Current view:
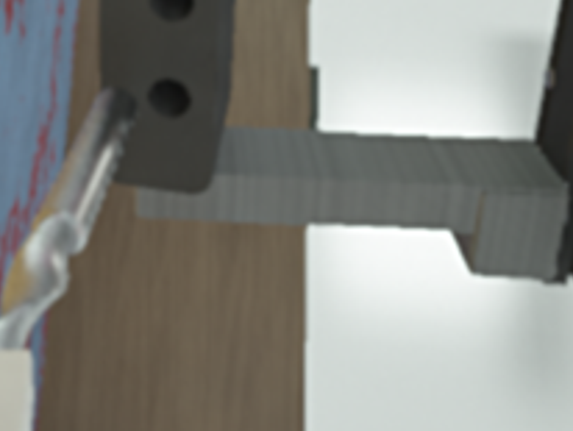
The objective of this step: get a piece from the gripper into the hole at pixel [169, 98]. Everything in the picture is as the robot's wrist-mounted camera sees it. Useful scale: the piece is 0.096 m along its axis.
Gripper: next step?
Shift the piece 9.1 mm to the right and 3.6 mm toward the viewer. Then guide it straight in.
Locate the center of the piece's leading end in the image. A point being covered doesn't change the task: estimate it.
(118, 104)
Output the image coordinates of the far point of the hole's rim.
(161, 115)
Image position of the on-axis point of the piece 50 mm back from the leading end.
(43, 265)
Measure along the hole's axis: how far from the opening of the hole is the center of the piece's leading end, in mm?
4.3 mm
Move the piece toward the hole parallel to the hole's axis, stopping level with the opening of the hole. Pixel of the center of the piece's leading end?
(122, 94)
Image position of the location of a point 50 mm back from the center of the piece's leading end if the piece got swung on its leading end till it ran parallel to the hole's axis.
(40, 266)
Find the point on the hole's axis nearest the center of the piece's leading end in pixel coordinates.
(165, 108)
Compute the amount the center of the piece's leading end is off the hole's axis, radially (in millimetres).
9.8 mm
